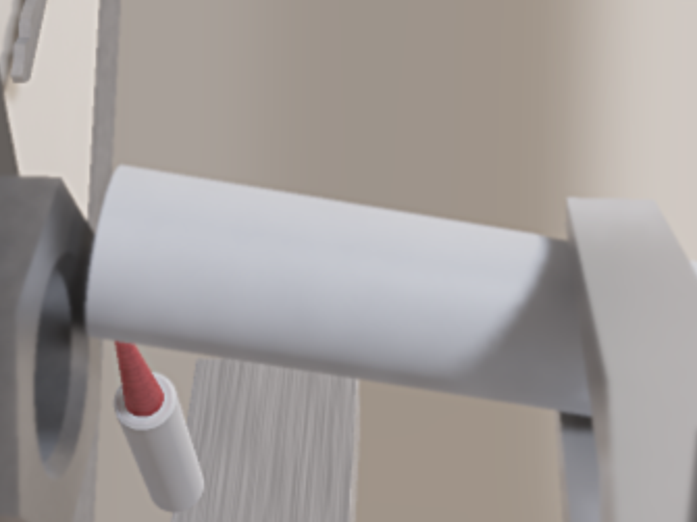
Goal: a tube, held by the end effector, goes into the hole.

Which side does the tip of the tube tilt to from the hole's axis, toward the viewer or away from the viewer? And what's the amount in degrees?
5° toward
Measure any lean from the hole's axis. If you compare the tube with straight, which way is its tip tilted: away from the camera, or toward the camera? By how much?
Toward the camera, 5 degrees
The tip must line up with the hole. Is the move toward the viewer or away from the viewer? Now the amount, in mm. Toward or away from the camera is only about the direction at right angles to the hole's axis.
10 mm toward
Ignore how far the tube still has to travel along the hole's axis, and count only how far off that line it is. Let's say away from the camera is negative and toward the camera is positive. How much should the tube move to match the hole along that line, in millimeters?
+10 mm
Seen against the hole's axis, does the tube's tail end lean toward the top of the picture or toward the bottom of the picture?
down
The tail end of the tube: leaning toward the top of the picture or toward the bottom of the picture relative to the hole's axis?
down
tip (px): [106, 251]
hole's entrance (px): [63, 364]
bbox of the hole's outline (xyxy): [38, 267, 86, 463]
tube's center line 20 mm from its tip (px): [297, 282]
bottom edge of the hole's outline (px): [59, 462]
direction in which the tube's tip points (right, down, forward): [-0.98, -0.17, -0.08]
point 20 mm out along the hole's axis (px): [271, 368]
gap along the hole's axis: 2 mm
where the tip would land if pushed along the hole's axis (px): [90, 250]
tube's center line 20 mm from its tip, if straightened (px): [299, 254]
